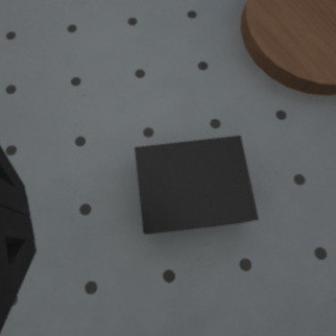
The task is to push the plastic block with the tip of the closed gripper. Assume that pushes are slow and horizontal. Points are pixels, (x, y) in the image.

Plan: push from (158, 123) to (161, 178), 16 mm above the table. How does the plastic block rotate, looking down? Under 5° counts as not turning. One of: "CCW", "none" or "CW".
CCW

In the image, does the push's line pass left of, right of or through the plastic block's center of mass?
Left of it

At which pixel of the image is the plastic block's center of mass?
(191, 186)

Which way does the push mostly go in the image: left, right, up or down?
down
